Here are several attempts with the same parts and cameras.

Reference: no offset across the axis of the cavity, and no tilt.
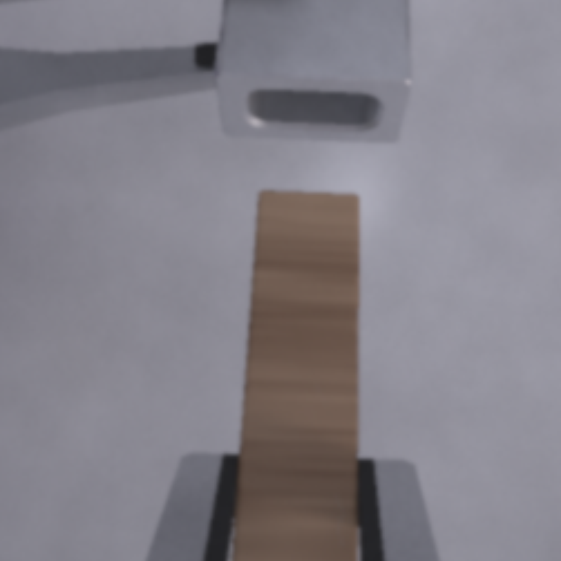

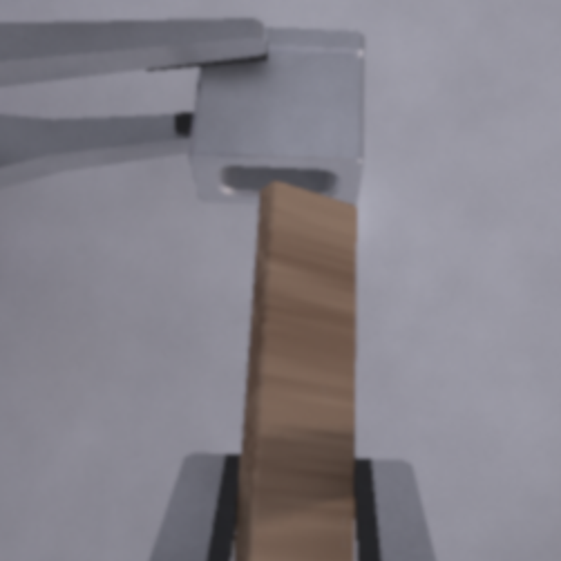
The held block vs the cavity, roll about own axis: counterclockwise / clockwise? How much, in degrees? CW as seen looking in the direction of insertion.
Clockwise, 31°
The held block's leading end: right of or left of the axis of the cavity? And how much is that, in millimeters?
Right, 5.9 mm
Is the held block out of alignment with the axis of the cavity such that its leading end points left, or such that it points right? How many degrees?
0°
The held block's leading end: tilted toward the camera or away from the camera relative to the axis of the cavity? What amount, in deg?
0°
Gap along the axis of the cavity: 13.0 mm
